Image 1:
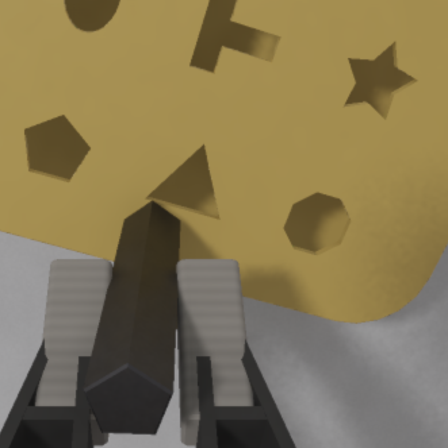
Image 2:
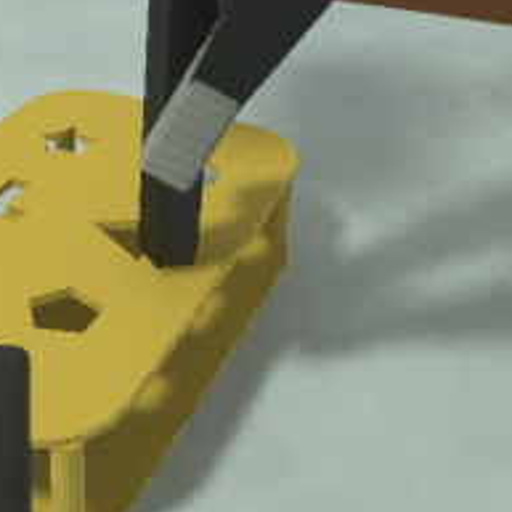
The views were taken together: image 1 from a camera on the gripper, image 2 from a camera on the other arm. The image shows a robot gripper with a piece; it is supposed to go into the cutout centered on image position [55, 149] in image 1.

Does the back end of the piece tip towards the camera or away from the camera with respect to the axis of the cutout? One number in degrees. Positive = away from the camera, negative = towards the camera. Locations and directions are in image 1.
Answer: +1

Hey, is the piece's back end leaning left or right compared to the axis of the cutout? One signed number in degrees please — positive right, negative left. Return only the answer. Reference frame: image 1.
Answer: -3

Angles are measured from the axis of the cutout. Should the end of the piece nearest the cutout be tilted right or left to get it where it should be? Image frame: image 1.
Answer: left

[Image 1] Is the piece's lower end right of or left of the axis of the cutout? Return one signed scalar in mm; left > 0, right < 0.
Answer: -21

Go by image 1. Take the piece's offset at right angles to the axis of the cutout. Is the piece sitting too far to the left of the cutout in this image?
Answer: No

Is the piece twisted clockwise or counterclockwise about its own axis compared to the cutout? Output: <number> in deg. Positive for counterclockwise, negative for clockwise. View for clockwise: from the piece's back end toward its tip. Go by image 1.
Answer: +16

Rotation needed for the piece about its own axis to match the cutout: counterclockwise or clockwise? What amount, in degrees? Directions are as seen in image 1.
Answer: Clockwise, 16 deg

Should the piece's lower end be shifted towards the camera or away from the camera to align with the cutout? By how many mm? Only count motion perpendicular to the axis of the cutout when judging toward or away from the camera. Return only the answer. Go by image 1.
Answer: Towards, 11 mm

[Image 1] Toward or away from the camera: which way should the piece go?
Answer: Toward the camera
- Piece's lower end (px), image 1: [152, 227]
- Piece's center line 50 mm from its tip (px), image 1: [134, 359]
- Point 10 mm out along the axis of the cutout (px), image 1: [49, 163]
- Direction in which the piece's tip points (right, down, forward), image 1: [0.06, -0.47, 0.88]
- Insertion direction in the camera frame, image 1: [0.00, -0.46, 0.89]
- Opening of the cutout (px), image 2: [64, 310]
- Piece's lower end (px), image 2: [169, 251]
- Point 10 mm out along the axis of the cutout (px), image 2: [64, 260]
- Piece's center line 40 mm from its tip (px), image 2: [182, 47]
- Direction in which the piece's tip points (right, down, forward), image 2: [-0.04, 0.86, 0.51]
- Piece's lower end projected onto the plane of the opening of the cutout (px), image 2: [169, 259]
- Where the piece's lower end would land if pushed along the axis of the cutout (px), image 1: [152, 224]

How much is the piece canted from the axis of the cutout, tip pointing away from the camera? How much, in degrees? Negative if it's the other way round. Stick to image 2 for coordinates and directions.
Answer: +3

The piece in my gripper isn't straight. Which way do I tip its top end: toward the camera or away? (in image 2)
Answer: Away from the camera.
